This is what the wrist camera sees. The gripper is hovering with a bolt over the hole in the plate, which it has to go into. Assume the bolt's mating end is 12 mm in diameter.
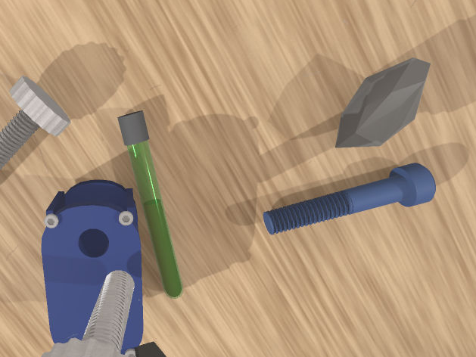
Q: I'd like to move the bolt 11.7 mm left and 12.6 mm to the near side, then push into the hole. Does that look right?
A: No. Swing the bolt's tail end 7° right, pivoting on its tip. Then make that move, and slide it straight in.
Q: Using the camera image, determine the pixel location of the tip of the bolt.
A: (119, 283)
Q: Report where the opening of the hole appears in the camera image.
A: (93, 243)
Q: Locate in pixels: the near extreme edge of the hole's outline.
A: (94, 228)
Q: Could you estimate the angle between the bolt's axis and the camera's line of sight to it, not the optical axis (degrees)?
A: 28°
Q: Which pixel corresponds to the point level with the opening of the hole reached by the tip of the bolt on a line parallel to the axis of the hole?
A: (119, 274)
